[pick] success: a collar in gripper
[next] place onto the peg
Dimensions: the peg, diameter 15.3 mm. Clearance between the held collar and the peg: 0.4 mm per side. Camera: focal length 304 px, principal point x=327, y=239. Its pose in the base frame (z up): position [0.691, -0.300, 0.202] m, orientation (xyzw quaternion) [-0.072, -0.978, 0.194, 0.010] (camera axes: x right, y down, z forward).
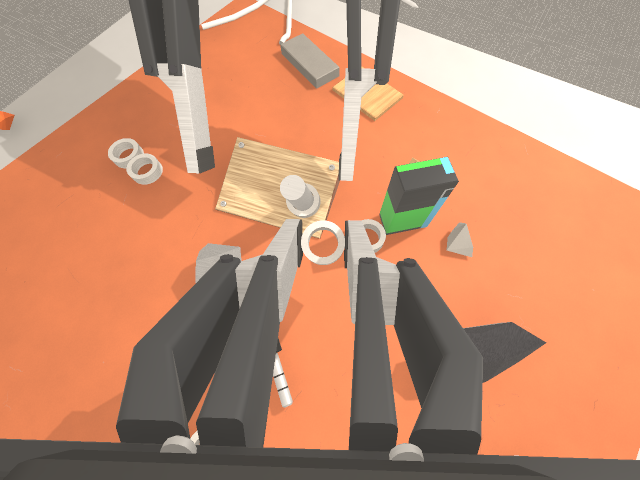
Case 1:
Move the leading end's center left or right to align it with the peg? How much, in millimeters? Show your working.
Leading end at x=323, y=244, peg at x=292, y=187
Gap along the axis ≈ 5.3 mm
Pushed straight on, it lands at x=324, y=244
Its miss has a component of 32.3 px right
Scale that way ≈ 1.7 px/mm
Offset = 32.3 / 1.7 = 19.0 mm
Final answer: left, 19.0 mm
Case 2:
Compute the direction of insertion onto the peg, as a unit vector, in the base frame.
[-0.13, -0.28, -0.95]
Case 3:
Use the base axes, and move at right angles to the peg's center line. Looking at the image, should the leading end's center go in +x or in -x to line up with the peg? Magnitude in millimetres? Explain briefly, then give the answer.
Move right ≈ -19.1 mm, along [-0.98, 0.17, 0.09]
Move down in the image ≈ -34.1 mm, along [0.14, 0.94, -0.30]
x: -19.1 × -0.98 + -34.1 × 0.14 = 13.9 mm
Final answer: +x, 13.9 mm
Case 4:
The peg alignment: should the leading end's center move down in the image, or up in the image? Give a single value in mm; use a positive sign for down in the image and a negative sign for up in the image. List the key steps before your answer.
Leading end at x=323, y=244, peg at x=292, y=187
Gap along the axis ≈ 5.3 mm
Pushed straight on, it lands at x=324, y=244
Its miss has a component of 57.8 px down in the image
Scale that way ≈ 1.7 px/mm
Offset = 57.8 / 1.7 = 34.0 mm
Final answer: -34.0
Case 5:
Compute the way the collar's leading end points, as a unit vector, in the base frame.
[-0.04, -0.24, -0.97]
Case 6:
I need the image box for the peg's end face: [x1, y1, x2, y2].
[279, 174, 305, 200]
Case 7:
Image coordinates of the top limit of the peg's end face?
x=292, y=174
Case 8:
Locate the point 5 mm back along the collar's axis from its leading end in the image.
x=323, y=242
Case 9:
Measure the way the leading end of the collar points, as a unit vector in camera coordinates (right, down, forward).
[0.02, 0.15, 0.99]
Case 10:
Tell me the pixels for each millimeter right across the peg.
1.7
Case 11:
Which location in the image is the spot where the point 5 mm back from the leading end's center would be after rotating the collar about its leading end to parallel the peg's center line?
x=322, y=243
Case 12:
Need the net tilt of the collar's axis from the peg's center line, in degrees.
6°
